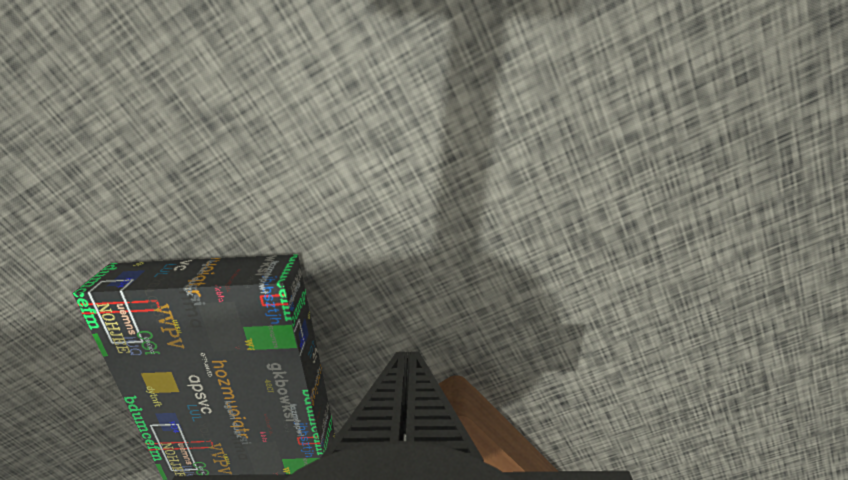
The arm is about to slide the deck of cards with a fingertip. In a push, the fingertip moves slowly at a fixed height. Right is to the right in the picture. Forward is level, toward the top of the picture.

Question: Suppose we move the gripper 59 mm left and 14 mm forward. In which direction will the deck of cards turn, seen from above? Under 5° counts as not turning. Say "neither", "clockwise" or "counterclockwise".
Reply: counterclockwise

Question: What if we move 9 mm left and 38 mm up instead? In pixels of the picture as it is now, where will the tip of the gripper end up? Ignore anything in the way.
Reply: (372, 461)

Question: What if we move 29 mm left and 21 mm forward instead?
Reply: (319, 317)
